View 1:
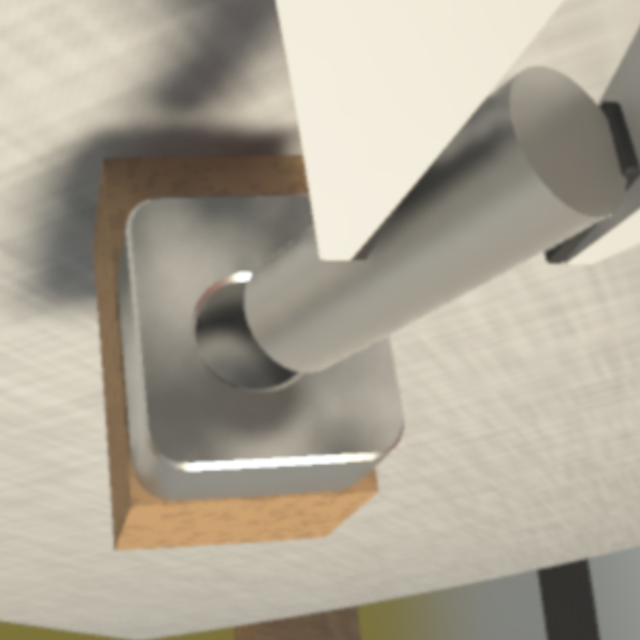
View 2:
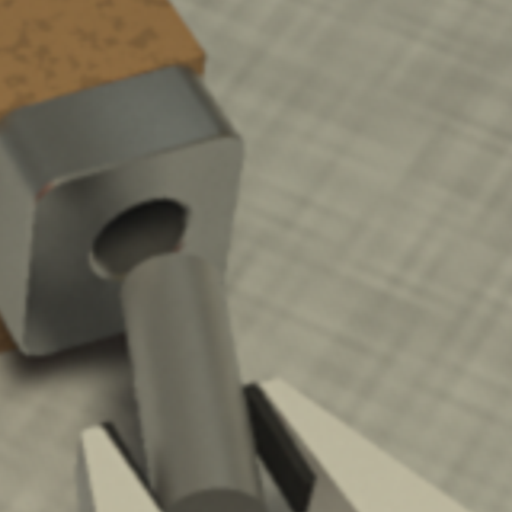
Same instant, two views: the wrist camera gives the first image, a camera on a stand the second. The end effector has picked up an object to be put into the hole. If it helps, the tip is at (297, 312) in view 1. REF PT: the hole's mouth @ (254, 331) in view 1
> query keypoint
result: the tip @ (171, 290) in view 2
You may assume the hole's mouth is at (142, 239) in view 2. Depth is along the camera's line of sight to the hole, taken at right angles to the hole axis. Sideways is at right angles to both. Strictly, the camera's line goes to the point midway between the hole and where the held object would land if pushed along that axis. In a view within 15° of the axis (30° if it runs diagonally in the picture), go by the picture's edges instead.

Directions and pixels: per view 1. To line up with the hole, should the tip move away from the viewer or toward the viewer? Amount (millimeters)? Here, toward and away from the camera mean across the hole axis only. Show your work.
View 1: tip at (297, 312), hole at (254, 331)
View 2: tip at (171, 290), hole at (142, 239)
Let g be the gap along the axis, d the offset away from view 1's camera, and s the offset to the right in view 1
s ≈ 4.0 mm
In view 1 it looks 4.6 mm out along the axis: 0.45 g + 0.89 d - 0.03 s = 4.6
In view 2 it looks 9.2 mm out along the axis: 0.81 g + 0.31 d - 0.5 s = 9.2
Solving: g = 14.6 mm, d = -2.1 mm
Answer: Away, 2.1 mm
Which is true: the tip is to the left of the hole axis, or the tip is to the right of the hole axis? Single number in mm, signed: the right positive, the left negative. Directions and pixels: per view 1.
4.0
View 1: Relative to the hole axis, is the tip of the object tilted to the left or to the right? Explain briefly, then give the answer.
Tip at (297, 312)
30 mm back along its center line: (446, 219)
If it were straight, that would be at (362, 192)
The difference has a component of 89.6 px to the right
At about 9.42 px/mm, that's 89.6 / 9.42 = 9.5 mm
Its back end leans asin(9.5 / 30) = 18° that way, so its tip points to the left
Answer: Left
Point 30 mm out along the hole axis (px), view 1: (304, 228)
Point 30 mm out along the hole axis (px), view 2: (225, 373)
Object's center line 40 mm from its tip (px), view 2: (205, 478)
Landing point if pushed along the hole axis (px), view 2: (131, 226)
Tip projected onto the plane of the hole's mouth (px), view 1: (273, 356)
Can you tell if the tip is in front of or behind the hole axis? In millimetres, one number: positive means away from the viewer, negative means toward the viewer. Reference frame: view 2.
-4.5
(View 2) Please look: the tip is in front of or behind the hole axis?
In front
